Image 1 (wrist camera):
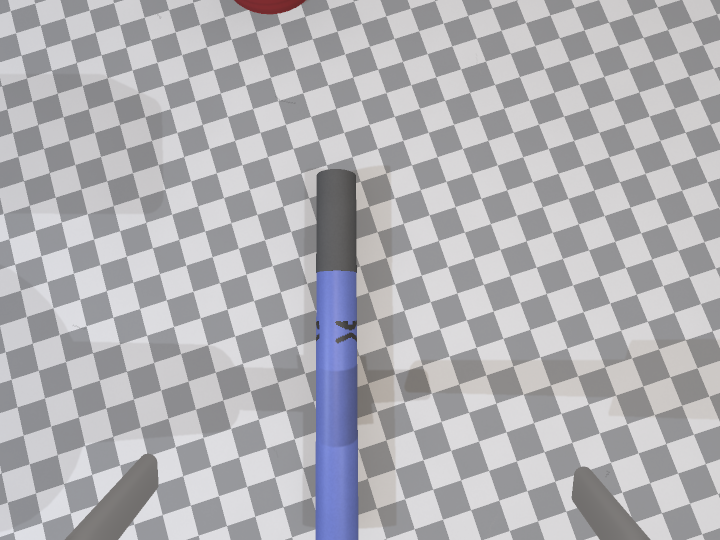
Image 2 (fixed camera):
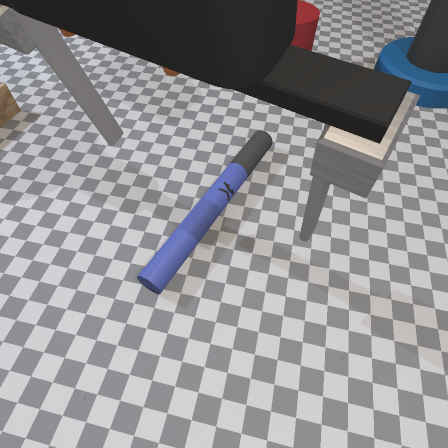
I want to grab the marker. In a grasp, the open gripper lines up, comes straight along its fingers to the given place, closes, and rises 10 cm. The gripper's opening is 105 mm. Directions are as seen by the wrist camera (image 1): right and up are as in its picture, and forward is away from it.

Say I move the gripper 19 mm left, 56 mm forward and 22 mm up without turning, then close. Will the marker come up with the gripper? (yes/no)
yes
